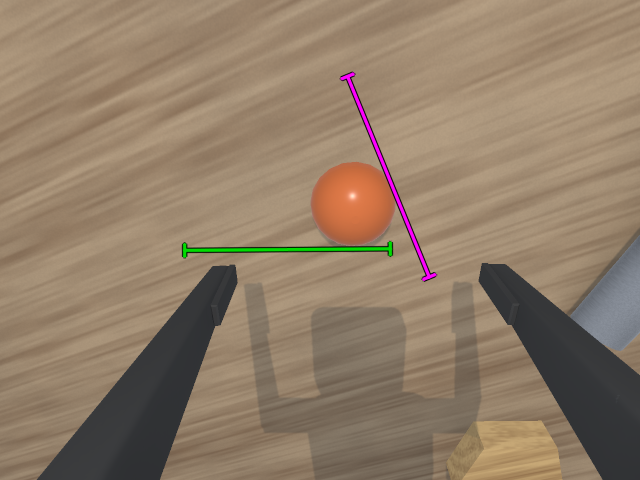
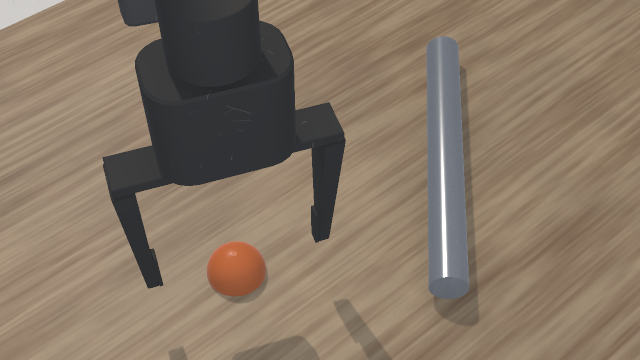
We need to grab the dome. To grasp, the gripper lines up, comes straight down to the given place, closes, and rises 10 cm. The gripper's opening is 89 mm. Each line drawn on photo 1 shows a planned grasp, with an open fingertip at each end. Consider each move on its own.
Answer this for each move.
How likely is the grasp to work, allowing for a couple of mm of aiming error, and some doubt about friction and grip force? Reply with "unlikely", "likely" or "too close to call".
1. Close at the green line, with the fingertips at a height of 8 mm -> unlikely
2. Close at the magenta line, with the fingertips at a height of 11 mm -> unlikely
